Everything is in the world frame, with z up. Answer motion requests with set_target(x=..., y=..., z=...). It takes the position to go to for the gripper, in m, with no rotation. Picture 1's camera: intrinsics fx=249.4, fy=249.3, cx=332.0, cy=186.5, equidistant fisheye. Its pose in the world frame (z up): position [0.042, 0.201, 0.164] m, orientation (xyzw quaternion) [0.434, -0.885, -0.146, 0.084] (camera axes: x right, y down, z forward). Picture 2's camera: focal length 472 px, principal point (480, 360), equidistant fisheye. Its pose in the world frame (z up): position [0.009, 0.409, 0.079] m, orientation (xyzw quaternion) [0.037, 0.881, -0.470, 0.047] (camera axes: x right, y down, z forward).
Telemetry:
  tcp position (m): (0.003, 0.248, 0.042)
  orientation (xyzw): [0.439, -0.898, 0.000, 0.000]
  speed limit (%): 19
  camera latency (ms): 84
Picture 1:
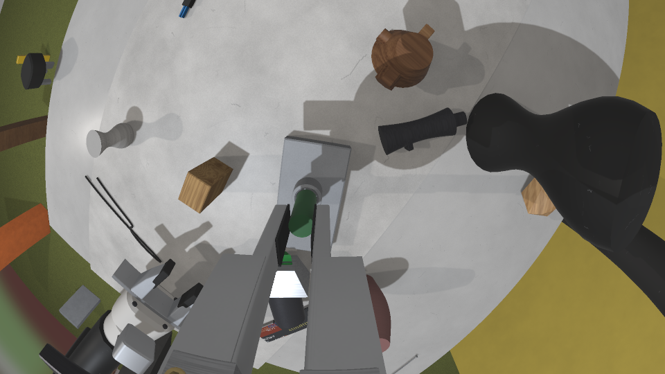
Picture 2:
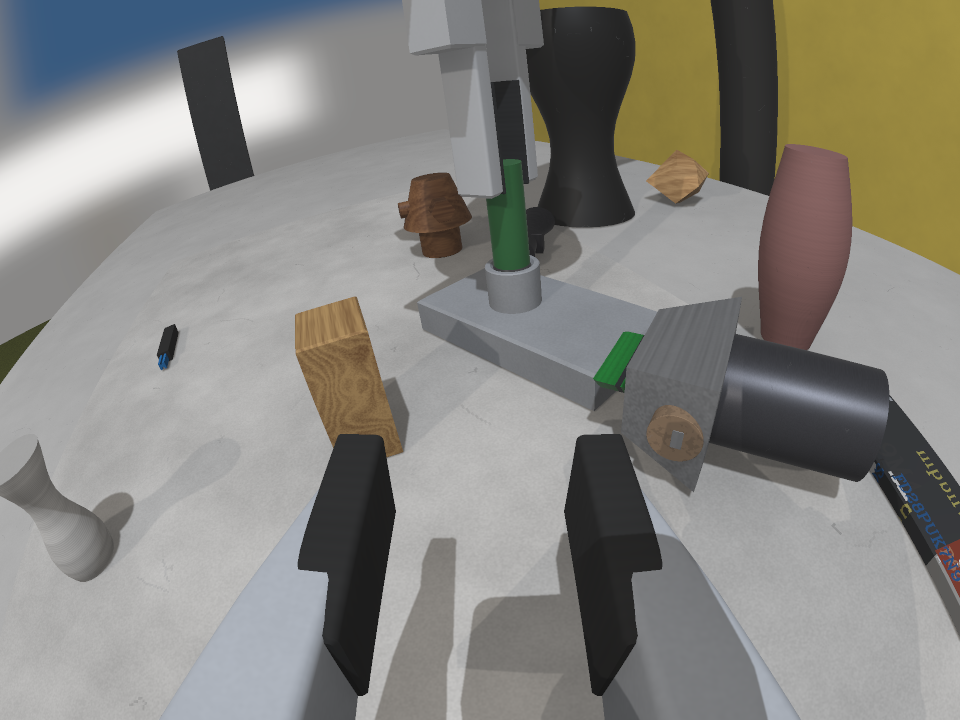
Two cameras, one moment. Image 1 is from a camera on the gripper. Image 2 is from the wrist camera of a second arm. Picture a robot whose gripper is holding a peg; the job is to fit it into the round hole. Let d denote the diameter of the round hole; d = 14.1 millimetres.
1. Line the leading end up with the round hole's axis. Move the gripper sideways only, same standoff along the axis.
set_target(x=0.003, y=0.248, z=0.042)
